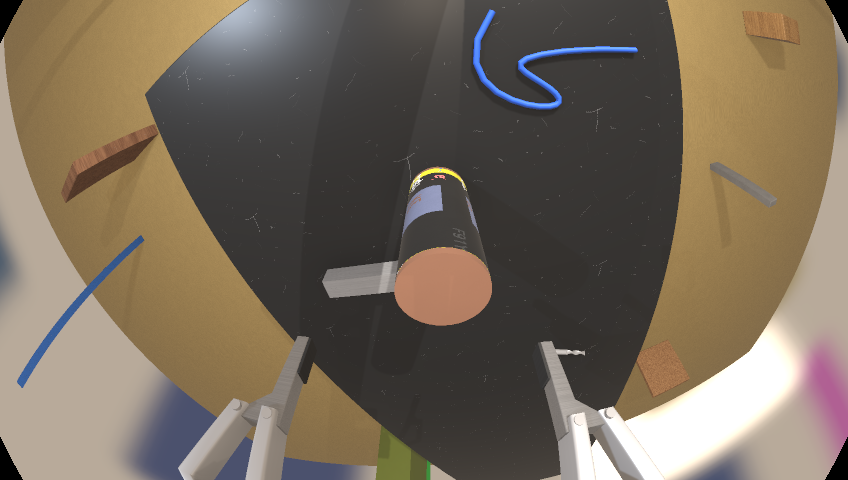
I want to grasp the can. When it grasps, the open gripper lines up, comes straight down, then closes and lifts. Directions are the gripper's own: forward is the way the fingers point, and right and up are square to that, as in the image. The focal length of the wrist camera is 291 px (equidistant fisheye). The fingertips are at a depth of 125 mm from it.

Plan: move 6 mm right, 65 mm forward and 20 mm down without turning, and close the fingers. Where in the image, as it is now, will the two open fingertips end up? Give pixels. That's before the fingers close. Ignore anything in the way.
(358, 286) and (511, 289)

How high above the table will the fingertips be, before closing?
105 mm

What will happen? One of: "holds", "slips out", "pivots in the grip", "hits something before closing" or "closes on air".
slips out

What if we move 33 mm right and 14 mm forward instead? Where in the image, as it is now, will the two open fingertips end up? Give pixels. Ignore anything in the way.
(385, 326) and (582, 322)

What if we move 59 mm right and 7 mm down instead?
(439, 360) and (625, 345)

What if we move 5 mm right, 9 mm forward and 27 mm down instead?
(339, 361) and (525, 363)

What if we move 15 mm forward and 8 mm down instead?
(326, 330) and (523, 334)

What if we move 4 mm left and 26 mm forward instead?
(320, 306) and (515, 311)

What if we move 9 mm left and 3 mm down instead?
(300, 345) and (516, 353)

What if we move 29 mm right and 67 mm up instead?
(354, 218) and (642, 227)

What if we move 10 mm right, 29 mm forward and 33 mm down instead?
(356, 341) and (525, 342)
